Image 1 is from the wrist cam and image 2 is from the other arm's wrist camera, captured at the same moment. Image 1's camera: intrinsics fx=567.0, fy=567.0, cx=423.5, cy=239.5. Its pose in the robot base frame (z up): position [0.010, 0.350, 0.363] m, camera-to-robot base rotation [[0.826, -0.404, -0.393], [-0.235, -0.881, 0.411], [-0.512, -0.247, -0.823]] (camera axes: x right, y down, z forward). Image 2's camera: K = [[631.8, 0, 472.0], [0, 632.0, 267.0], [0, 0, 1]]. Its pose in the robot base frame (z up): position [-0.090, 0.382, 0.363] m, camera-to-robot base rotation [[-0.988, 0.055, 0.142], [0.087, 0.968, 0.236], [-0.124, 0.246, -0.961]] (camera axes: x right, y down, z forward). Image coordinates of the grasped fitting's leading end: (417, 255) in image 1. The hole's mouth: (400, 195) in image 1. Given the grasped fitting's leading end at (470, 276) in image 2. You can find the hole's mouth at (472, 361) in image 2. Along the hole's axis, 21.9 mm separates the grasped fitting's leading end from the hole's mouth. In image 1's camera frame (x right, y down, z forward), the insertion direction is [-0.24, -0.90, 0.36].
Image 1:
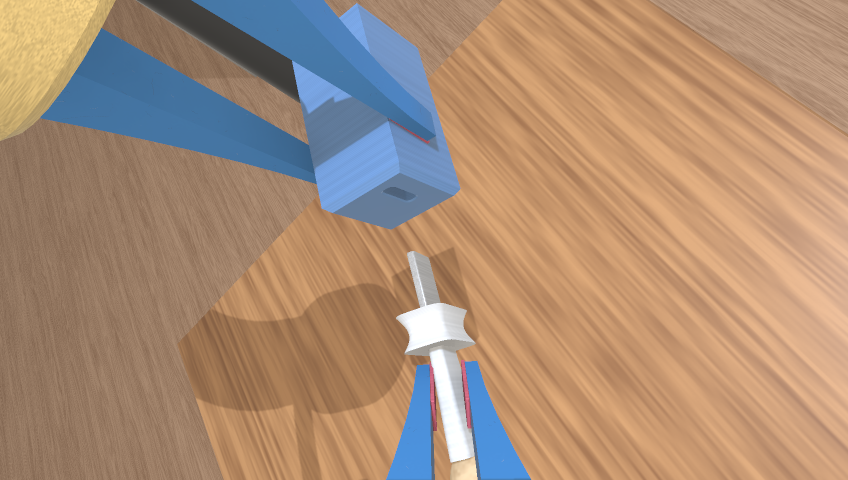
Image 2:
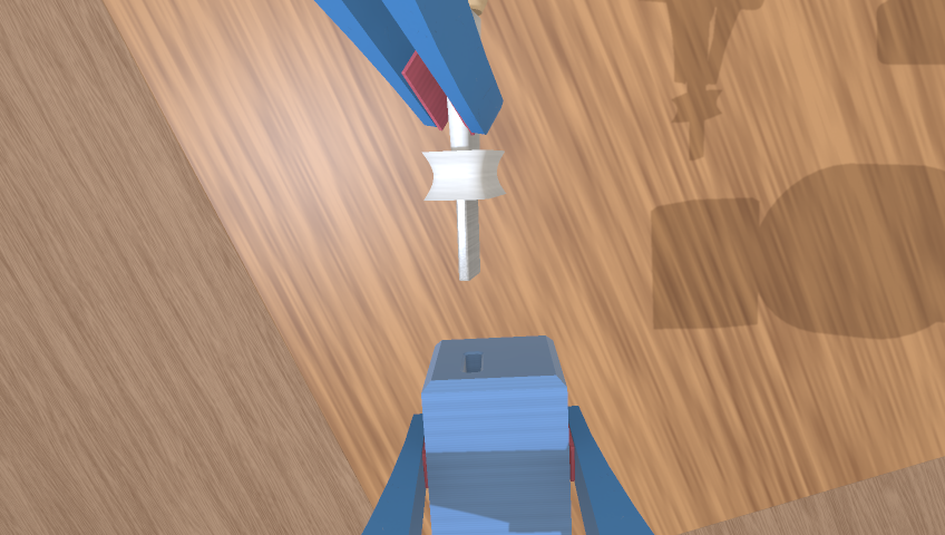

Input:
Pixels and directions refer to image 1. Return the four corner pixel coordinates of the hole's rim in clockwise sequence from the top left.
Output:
(381, 192), (391, 186), (418, 197), (408, 202)
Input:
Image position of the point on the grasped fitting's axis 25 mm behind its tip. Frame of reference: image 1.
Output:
(436, 329)
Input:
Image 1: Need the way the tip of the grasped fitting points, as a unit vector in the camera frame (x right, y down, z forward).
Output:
[-0.24, -0.92, 0.32]
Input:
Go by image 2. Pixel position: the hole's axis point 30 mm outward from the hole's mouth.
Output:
(465, 246)
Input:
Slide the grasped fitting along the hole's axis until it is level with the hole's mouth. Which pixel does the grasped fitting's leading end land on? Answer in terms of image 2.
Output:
(475, 358)
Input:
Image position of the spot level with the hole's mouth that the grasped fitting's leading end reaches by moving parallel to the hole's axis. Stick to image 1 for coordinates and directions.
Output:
(402, 197)
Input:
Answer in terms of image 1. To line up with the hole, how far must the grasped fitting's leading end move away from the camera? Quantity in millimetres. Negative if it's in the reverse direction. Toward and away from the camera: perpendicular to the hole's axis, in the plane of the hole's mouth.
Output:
-2.0
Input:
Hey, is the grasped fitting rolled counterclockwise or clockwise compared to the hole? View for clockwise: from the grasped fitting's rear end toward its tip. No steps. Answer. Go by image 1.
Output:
clockwise
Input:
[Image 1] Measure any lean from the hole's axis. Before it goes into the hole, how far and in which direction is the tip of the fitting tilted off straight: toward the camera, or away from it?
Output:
2° toward the camera
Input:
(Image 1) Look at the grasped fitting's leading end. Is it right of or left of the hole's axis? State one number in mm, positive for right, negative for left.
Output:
0.6
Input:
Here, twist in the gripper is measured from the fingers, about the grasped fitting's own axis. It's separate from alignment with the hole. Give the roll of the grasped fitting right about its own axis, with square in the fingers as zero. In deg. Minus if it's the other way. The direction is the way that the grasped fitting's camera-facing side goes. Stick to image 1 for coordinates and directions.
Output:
-22
